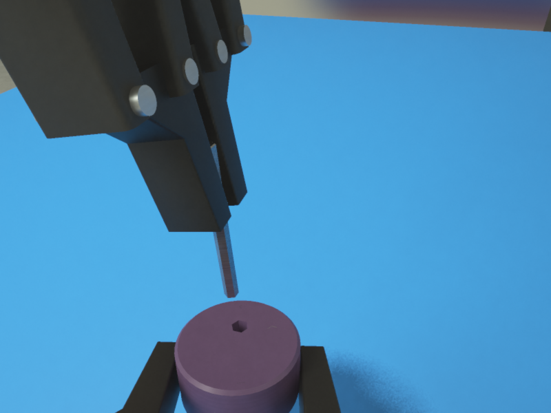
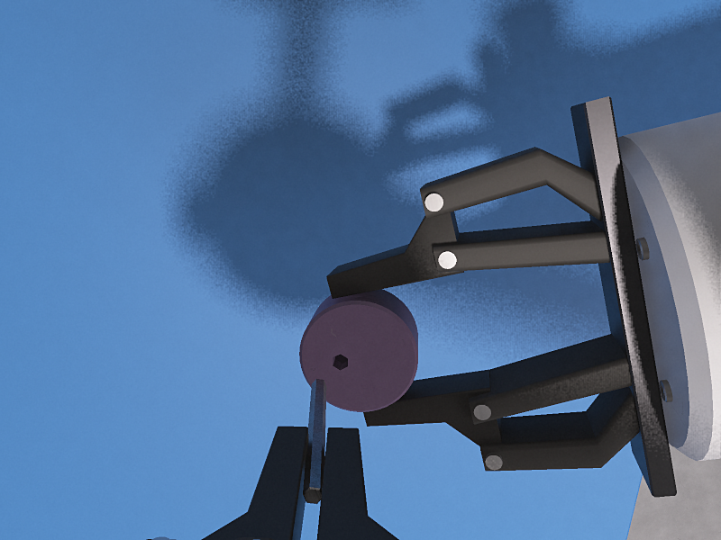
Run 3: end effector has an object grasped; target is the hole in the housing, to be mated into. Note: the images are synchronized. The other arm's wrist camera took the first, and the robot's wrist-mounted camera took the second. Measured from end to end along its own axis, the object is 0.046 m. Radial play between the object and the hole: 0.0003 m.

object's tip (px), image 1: (231, 293)
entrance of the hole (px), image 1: (239, 326)
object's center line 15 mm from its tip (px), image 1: (224, 253)
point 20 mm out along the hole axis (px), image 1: (236, 265)
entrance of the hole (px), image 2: (340, 362)
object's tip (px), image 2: (319, 384)
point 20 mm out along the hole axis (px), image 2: (329, 395)
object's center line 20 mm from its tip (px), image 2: (317, 423)
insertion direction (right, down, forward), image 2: [0.10, -0.24, 0.97]
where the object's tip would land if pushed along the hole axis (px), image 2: (323, 374)
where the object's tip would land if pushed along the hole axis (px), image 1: (232, 312)

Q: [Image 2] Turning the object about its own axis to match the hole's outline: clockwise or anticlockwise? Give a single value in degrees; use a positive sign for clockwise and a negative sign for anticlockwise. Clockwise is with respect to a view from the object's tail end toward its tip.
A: 21

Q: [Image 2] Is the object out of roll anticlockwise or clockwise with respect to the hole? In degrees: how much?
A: 21° anticlockwise

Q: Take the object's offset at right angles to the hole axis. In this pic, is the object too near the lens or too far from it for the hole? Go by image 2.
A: Too far

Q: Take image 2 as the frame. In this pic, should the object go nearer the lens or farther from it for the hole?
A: Nearer

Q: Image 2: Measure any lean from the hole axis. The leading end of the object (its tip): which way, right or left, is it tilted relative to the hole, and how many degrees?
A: Left, 8°

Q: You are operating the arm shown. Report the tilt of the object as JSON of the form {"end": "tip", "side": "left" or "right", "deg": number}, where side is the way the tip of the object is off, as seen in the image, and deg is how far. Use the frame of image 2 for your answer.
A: {"end": "tip", "side": "left", "deg": 8}

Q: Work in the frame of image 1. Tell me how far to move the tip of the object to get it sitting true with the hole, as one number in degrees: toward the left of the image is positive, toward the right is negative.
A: 4°

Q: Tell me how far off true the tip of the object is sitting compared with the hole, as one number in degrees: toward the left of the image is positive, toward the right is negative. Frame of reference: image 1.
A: -4°
